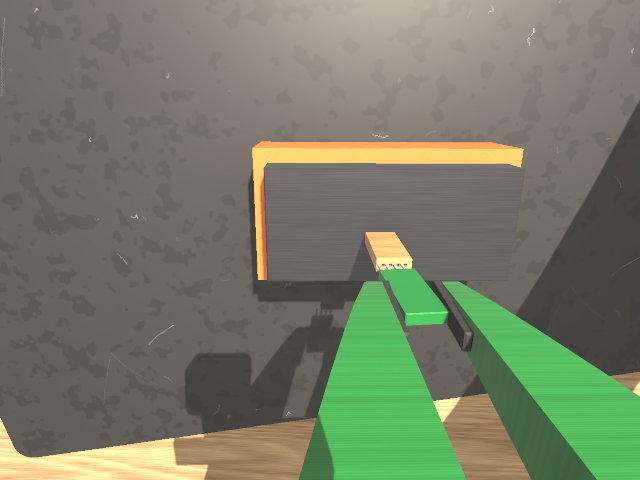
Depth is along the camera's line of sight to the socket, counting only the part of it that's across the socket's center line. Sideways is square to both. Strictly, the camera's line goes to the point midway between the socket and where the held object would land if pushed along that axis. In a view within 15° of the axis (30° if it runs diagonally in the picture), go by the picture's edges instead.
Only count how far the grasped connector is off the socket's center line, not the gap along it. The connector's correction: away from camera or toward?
Away from the camera.

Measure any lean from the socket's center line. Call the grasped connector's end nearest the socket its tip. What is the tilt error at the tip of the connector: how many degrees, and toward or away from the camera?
4° toward the camera

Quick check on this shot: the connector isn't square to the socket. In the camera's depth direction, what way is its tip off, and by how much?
Toward the camera, 4°

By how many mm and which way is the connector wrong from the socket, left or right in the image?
1 mm left

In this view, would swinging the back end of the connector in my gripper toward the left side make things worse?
No

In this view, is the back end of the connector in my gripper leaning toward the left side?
No
